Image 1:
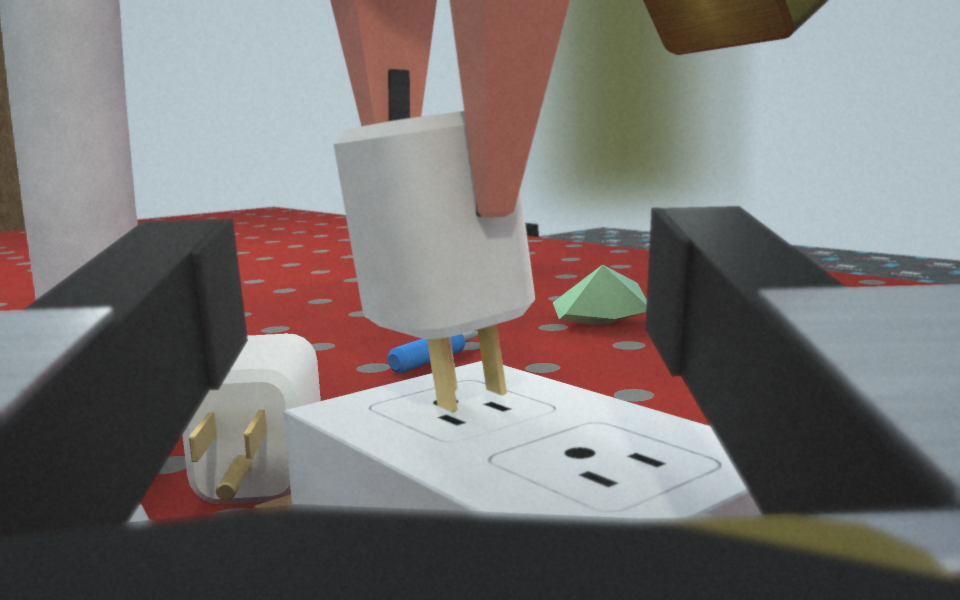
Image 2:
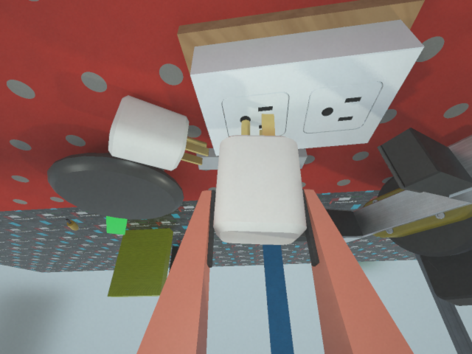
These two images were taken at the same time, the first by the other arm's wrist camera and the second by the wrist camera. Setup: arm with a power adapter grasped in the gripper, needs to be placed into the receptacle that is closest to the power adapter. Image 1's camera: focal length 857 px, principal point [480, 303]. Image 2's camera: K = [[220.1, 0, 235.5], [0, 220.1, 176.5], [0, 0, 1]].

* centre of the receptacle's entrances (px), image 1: [460, 407]
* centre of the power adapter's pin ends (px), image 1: [460, 396]
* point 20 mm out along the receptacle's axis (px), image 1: [456, 321]
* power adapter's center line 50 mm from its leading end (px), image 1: [426, 174]
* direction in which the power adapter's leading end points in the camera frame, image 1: [0.14, 0.97, 0.20]
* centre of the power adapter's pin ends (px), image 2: [256, 122]
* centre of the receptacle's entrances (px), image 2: [256, 118]
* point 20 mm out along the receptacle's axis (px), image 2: [258, 147]
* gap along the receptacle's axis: 2.7 mm
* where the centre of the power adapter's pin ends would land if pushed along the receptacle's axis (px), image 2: [256, 118]
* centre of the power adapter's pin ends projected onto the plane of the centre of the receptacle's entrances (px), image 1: [461, 408]
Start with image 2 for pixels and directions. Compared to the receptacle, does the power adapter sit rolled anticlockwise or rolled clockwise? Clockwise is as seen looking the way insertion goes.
clockwise
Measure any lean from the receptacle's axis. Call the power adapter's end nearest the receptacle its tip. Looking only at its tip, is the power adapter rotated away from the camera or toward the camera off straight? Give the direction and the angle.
Toward the camera, 5°
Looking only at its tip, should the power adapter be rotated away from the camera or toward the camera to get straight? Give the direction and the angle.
Away from the camera, 5°
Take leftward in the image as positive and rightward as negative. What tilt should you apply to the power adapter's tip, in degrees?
4°
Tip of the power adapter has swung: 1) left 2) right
2
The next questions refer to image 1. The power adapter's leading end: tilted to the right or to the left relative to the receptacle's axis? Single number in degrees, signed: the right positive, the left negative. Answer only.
6
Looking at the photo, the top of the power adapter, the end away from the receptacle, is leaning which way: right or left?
left
